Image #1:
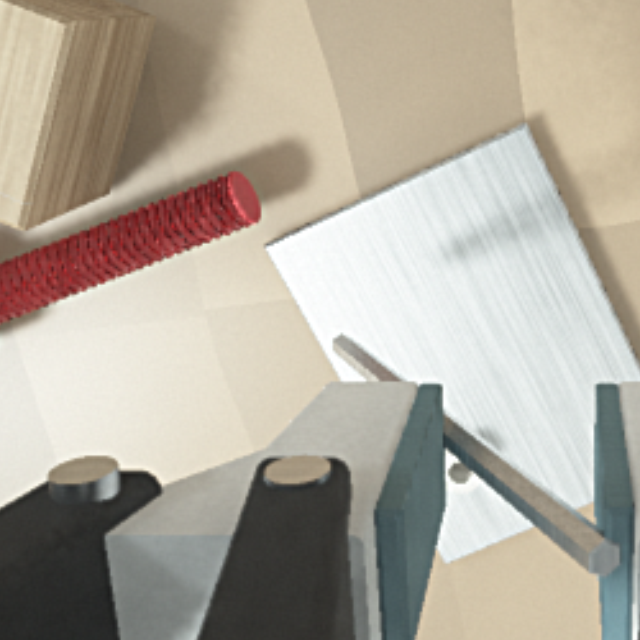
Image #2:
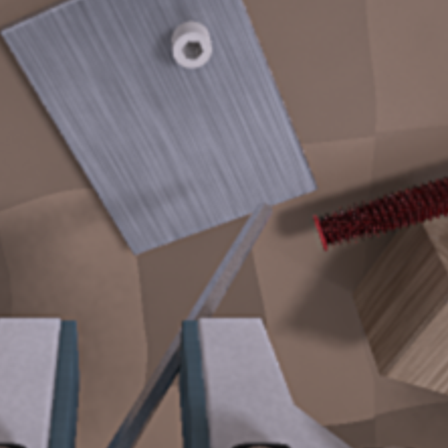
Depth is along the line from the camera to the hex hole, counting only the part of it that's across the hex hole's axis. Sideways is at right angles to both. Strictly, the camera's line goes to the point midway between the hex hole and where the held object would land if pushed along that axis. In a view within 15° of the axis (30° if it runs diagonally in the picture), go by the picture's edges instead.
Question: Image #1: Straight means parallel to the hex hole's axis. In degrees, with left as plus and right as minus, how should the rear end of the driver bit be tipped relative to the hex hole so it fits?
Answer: +25°
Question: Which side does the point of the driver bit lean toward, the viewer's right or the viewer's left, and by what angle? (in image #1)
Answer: The viewer's left, 25°
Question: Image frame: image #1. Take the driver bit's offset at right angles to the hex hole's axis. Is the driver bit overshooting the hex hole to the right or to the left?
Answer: left
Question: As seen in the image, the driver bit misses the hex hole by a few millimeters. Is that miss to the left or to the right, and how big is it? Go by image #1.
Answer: To the left, 21.5 mm
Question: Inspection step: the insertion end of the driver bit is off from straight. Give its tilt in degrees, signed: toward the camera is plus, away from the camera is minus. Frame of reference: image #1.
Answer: -15°
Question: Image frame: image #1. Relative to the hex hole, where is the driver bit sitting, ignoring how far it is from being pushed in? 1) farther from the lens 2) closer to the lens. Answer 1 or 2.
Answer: 2
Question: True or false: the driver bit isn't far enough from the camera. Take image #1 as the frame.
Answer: True
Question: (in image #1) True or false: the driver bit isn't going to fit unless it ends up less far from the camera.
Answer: False
